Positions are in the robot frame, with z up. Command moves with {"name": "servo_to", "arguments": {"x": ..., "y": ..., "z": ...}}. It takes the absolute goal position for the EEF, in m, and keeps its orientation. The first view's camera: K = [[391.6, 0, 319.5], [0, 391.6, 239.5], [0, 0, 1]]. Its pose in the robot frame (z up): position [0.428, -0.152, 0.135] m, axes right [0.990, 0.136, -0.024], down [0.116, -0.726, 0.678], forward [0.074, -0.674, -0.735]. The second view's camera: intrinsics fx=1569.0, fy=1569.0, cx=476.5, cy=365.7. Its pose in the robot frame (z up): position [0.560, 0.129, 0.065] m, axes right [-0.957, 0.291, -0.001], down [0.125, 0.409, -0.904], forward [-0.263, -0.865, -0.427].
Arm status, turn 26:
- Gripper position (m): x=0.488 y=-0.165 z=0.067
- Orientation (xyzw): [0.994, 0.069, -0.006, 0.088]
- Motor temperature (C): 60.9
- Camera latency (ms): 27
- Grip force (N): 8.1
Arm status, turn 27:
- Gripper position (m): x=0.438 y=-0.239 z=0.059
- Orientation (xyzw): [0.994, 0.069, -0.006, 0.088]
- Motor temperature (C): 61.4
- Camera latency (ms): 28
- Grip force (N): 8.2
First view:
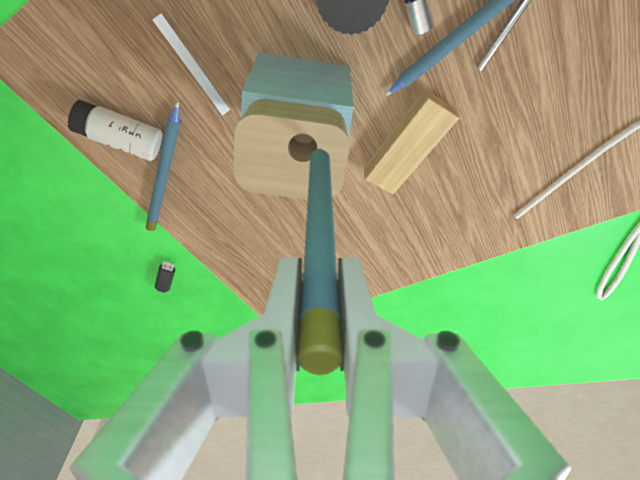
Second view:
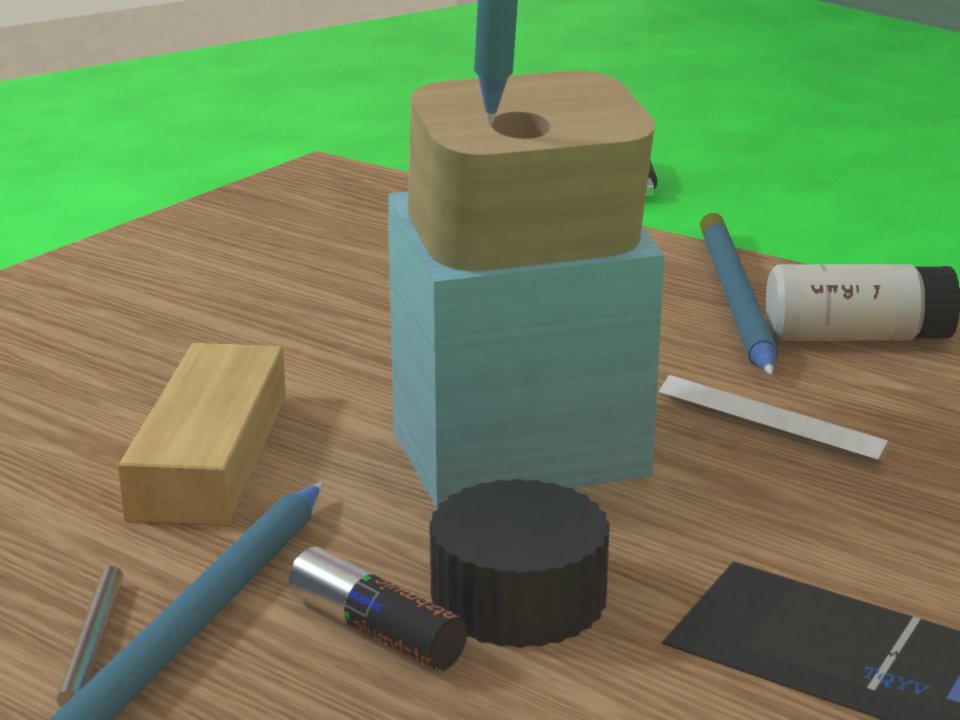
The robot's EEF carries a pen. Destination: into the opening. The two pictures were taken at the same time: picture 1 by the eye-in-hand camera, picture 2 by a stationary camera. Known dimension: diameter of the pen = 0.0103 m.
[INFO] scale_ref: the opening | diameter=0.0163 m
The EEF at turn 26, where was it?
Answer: x=0.488 y=-0.165 z=0.067

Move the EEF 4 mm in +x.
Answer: {"name": "servo_to", "arguments": {"x": 0.442, "y": -0.239, "z": 0.059}}

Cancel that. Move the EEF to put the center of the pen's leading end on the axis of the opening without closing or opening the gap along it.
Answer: {"name": "servo_to", "arguments": {"x": 0.429, "y": -0.241, "z": 0.059}}
